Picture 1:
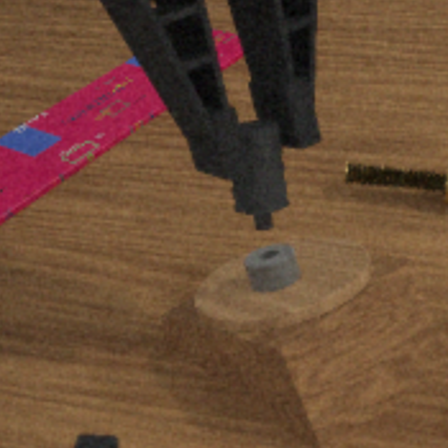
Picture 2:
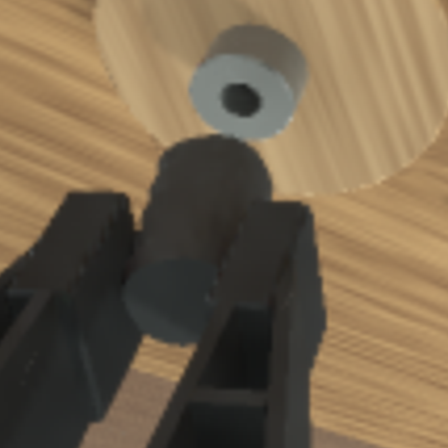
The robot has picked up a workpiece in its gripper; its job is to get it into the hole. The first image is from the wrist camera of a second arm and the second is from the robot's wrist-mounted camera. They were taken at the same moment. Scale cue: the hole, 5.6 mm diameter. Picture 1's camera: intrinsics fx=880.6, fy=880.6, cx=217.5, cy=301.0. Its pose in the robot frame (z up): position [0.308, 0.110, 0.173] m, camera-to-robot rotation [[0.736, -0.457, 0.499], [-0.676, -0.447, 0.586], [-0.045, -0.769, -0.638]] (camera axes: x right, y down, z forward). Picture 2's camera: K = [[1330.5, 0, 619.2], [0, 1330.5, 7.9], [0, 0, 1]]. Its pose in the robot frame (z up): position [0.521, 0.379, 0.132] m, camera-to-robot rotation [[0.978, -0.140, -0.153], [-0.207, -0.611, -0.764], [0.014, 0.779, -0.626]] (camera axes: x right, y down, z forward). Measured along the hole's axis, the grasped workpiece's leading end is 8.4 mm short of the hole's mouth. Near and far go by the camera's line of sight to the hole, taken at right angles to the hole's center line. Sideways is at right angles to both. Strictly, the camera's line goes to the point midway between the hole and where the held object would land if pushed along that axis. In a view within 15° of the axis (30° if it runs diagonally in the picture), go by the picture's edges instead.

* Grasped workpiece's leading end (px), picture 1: [264, 228]
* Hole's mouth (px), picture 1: [268, 254]
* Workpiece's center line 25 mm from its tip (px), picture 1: [252, 134]
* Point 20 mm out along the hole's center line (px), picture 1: [249, 186]
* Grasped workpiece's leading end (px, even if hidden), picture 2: [222, 152]
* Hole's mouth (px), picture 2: [240, 100]
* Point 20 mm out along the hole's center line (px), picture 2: [190, 196]
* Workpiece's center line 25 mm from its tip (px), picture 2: [188, 288]
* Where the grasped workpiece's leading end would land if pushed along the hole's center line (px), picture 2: [242, 113]
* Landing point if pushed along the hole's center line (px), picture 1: [272, 256]

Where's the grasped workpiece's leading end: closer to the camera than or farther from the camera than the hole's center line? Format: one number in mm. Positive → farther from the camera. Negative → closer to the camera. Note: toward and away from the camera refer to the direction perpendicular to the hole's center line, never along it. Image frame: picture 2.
2.0

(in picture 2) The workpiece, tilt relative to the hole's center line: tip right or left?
Left

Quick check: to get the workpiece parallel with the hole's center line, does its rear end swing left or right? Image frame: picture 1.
Left

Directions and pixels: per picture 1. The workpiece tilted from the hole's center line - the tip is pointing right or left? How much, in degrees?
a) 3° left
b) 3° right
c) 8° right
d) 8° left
d
